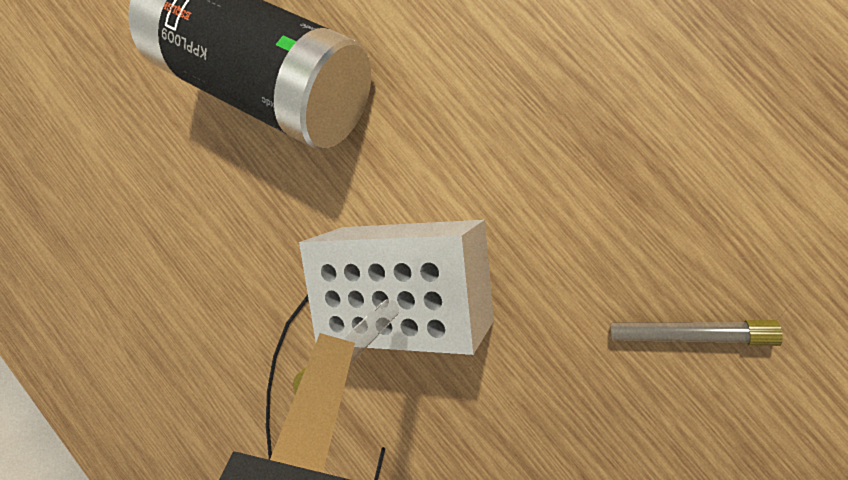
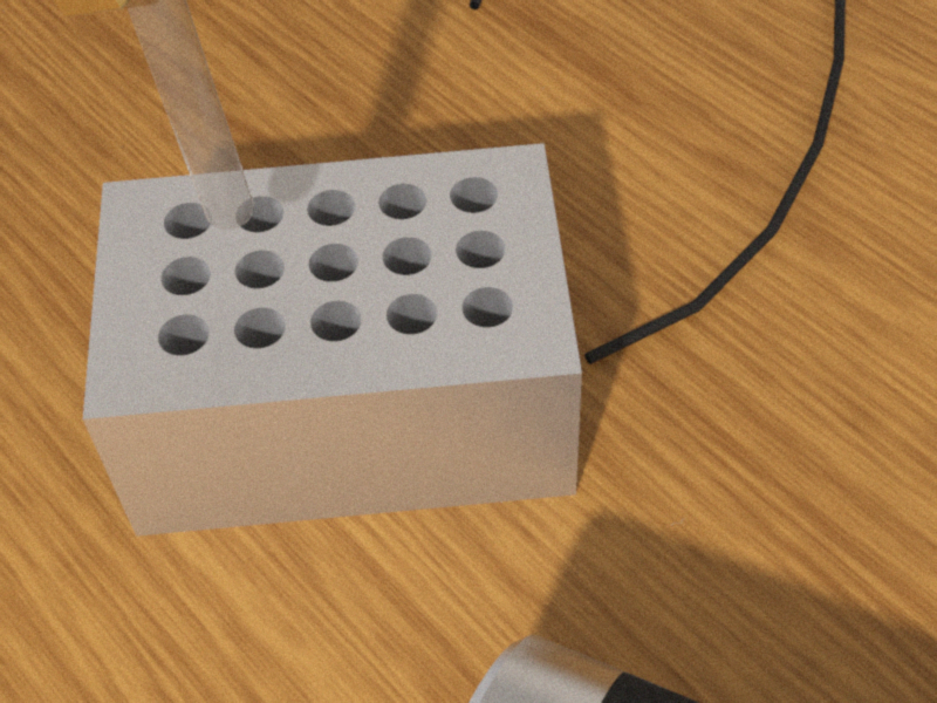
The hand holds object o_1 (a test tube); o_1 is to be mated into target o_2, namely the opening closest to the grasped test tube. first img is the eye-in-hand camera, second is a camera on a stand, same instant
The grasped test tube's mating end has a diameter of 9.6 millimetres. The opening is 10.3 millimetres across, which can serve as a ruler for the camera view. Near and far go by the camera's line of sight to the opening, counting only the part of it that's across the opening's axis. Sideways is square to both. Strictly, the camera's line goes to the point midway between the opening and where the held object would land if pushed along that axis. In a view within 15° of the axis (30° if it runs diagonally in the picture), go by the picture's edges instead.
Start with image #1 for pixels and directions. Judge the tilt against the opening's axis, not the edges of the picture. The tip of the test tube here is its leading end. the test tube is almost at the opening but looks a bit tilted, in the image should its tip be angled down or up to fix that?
its tip should be angled down.
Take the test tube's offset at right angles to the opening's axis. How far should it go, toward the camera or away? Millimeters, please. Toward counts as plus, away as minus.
-4 mm
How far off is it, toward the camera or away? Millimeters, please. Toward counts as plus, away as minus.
+4 mm
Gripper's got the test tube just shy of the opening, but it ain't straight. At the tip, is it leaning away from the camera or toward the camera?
Away
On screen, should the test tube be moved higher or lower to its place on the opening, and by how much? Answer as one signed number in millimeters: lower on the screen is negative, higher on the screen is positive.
-2 mm
